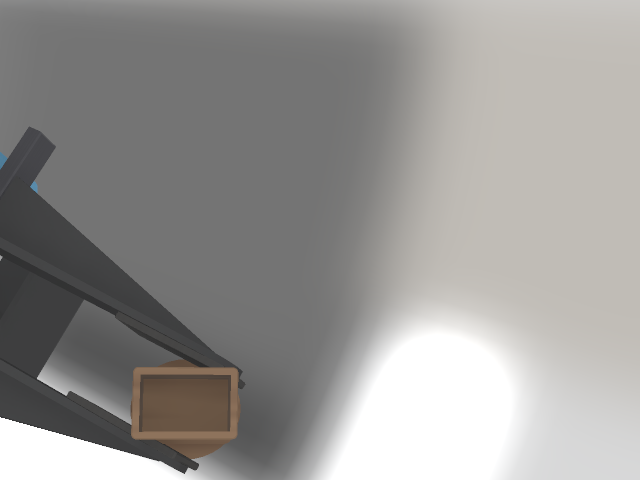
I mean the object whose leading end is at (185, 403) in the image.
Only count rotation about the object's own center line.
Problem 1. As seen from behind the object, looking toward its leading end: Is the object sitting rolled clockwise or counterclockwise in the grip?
clockwise
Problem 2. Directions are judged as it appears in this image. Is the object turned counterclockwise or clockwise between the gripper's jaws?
counterclockwise
